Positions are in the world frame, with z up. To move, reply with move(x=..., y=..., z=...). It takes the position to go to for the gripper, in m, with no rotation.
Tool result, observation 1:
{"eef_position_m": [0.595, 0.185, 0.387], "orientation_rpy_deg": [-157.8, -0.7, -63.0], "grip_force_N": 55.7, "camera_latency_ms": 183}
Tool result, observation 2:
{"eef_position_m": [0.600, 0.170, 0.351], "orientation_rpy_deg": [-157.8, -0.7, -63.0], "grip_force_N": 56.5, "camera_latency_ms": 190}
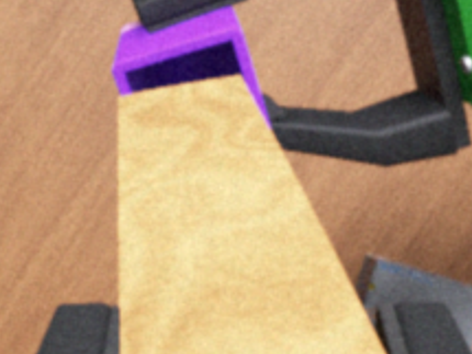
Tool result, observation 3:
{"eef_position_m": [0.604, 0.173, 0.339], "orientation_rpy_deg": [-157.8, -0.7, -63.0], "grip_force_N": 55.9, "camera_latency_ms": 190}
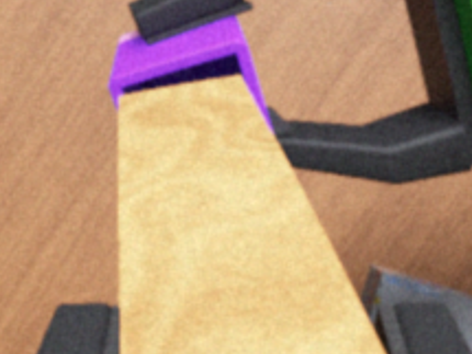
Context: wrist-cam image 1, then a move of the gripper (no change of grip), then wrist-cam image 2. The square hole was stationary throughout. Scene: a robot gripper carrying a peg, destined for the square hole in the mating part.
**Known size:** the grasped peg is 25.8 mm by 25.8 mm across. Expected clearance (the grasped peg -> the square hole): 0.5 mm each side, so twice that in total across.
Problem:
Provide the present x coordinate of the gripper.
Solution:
0.604 m
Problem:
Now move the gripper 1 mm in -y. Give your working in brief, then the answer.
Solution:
Now at [0.604, 0.173, 0.339]
Move by [0.000, -0.001, 0.000]
x: 0.604 + 0.000 = 0.604
y: 0.173 - 0.001 = 0.172
z: 0.339 + 0.000 = 0.339
Final answer: move(x=0.604, y=0.172, z=0.339)
